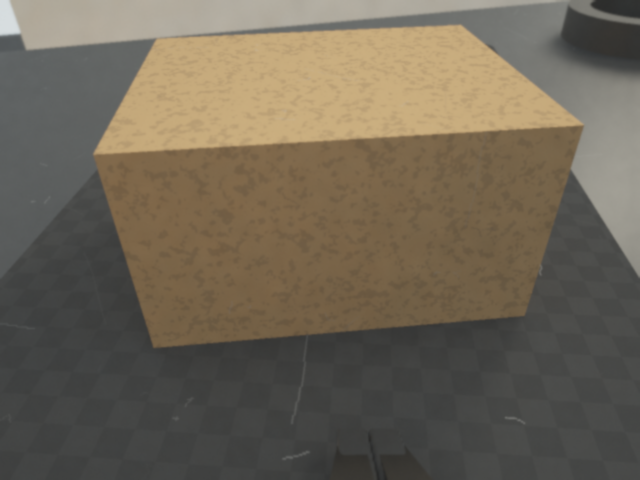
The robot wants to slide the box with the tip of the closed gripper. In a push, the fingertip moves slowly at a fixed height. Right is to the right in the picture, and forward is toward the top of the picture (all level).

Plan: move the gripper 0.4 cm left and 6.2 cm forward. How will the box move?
It slides along with almost no turn.

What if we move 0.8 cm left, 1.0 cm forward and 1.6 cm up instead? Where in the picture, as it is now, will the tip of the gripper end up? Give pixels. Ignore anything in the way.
(334, 370)

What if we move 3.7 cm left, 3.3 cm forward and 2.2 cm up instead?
(227, 289)
